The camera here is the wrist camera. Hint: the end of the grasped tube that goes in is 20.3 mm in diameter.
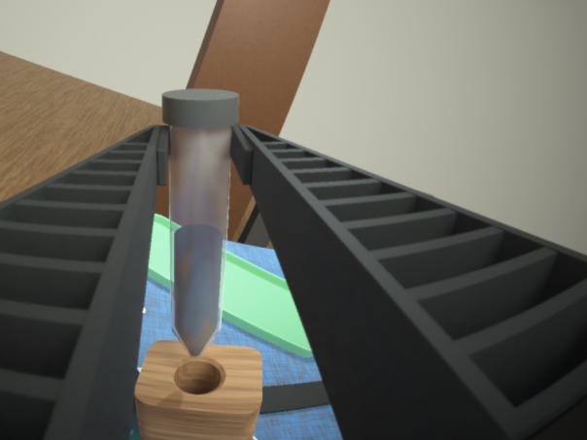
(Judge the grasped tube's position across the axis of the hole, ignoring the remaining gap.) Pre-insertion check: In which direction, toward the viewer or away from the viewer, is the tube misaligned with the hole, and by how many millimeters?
Away from the viewer, 3.0 mm
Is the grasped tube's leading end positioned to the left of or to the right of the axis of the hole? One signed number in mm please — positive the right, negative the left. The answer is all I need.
-1.6
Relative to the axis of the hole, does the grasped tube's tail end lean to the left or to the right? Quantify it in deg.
0°
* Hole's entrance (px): (197, 374)
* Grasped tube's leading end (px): (194, 354)
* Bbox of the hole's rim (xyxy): [173, 358, 221, 392]
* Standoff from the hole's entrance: 11.2 mm
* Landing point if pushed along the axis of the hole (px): (194, 370)
